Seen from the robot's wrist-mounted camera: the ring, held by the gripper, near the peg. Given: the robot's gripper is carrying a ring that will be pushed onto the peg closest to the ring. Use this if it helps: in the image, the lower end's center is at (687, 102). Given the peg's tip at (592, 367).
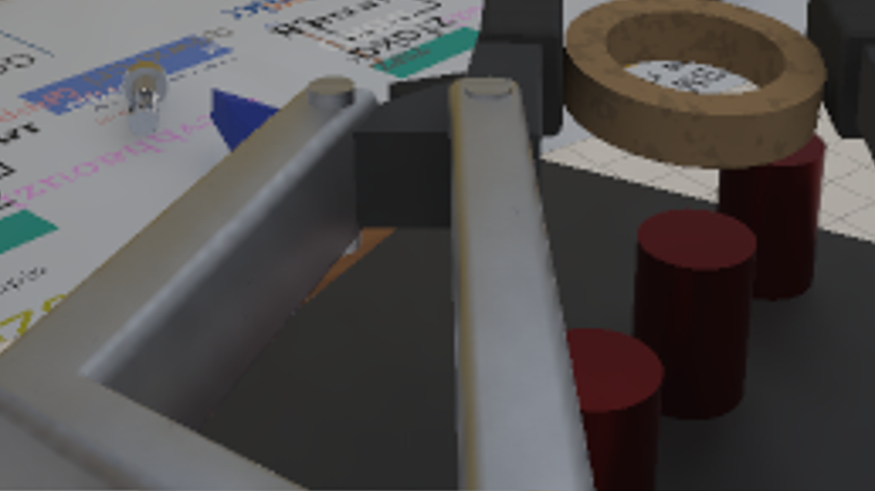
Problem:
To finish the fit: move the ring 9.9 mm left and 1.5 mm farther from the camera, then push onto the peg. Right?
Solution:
No. Tilt the ring's top 4° left and 4° farther from the camera, pivoting on its lower end. Then make that move, and guide it straight on.
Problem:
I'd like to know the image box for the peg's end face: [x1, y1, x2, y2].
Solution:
[522, 328, 662, 410]
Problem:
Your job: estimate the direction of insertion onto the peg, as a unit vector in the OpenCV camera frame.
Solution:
[-0.03, 0.95, 0.32]
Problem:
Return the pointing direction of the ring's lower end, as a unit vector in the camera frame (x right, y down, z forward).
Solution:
[-0.09, 0.92, 0.38]
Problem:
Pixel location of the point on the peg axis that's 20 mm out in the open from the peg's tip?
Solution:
(598, 230)
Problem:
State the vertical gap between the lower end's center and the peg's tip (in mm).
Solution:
38.8 mm
